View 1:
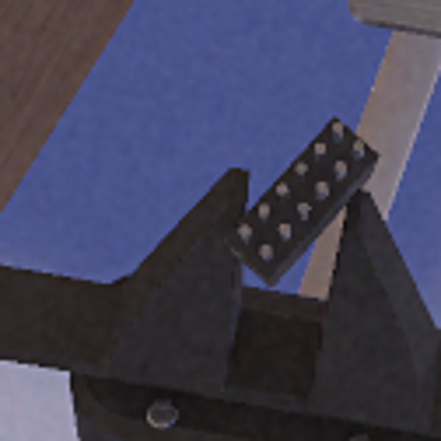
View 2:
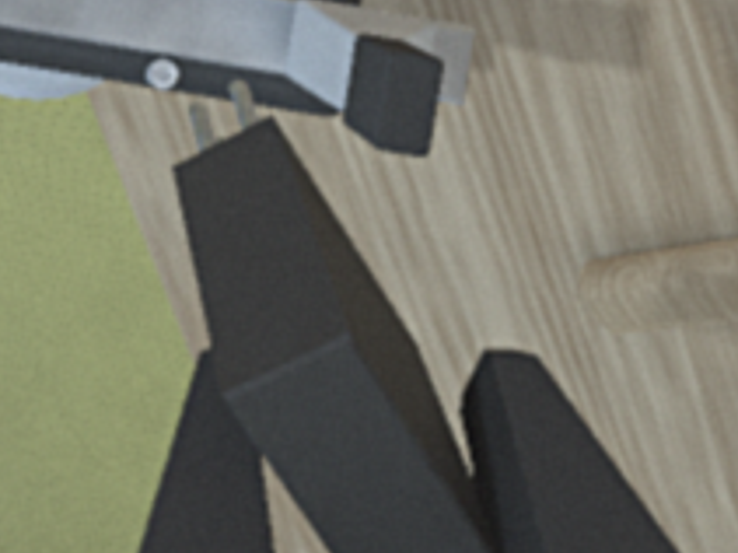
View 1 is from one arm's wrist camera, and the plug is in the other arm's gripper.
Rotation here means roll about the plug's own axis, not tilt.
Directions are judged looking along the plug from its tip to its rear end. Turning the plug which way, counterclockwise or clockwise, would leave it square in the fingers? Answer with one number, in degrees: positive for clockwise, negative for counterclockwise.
-32
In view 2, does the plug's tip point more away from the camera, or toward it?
Away
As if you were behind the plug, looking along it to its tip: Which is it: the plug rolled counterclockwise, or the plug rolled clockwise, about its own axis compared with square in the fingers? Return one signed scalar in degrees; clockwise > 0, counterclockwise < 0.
-32
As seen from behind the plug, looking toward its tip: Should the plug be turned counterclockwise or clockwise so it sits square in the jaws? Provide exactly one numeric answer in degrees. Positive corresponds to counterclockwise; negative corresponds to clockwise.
-32
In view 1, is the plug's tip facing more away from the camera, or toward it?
Toward
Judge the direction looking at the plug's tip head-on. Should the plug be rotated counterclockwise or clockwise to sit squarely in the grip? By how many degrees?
32 degrees counterclockwise
